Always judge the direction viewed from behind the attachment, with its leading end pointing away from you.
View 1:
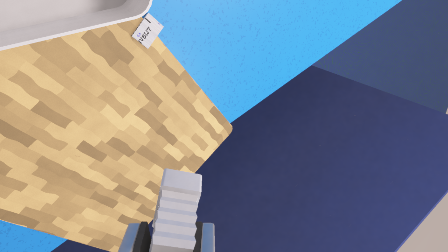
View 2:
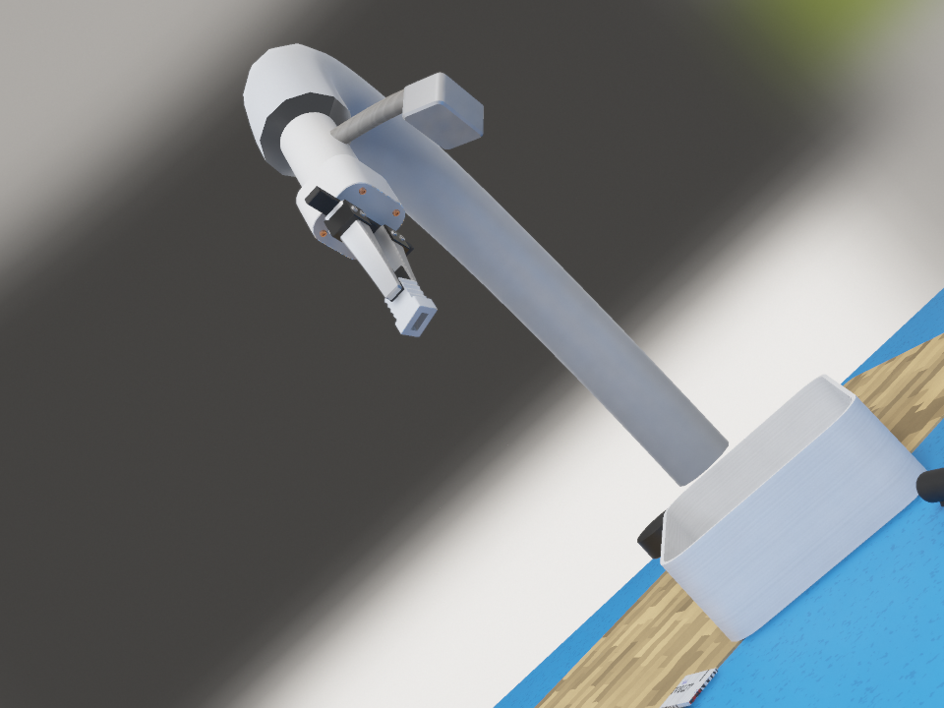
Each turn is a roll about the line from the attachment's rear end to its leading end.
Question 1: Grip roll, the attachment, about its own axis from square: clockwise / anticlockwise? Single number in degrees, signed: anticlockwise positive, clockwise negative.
-15

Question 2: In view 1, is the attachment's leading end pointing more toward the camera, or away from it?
away

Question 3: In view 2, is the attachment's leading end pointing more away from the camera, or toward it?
toward
